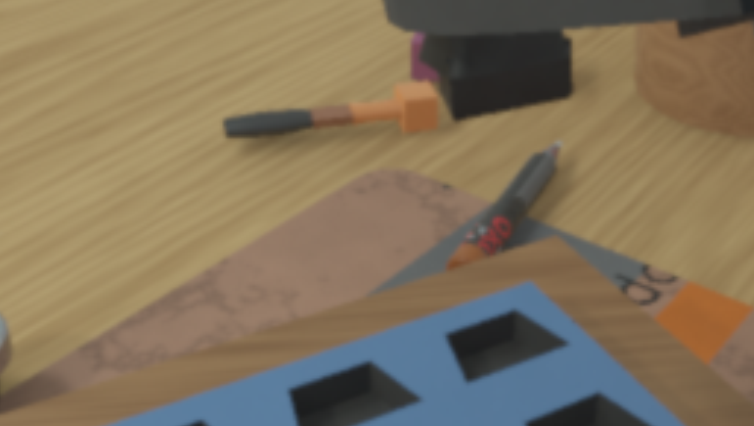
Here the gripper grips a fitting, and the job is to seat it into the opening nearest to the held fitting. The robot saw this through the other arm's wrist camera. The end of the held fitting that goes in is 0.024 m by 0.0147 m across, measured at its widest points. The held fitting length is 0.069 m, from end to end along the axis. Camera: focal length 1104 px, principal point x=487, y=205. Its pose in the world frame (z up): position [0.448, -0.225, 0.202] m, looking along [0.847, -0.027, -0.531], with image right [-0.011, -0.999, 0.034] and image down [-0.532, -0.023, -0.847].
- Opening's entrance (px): x=500, y=341
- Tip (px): x=497, y=100
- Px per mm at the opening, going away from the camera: 3.1
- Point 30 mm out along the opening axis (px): x=506, y=219
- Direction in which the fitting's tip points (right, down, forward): [0.06, 0.91, 0.40]
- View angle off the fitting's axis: 72 degrees
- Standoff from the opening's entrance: 52.8 mm

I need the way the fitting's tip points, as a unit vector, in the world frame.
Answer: [-0.15, -0.09, -0.98]

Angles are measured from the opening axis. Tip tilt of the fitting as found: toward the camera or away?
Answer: As found, the tip is tilted 8° toward the camera.

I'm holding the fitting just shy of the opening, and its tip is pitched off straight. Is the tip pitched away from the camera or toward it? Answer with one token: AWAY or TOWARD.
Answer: TOWARD

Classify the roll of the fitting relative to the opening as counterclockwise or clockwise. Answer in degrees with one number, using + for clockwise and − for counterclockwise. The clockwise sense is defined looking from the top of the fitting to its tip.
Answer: 7

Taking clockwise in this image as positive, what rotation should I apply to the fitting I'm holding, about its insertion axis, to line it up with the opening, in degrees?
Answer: -7°

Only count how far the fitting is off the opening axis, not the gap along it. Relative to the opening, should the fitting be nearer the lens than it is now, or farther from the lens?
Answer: Nearer

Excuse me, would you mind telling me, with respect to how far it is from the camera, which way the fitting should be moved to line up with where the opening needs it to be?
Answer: Nearer the camera

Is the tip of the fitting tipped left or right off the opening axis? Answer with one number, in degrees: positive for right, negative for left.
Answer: 6

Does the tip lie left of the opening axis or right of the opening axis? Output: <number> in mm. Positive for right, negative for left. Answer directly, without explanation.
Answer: -2.8

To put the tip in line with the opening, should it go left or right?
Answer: Right

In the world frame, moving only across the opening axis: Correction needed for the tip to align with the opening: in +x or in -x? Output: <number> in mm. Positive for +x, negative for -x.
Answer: -5.2

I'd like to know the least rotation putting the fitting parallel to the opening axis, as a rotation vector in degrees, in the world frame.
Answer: [5, -9, 0]

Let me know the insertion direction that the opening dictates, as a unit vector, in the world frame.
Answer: [0.00, 0.00, -1.00]
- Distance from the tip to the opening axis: 5.8 mm
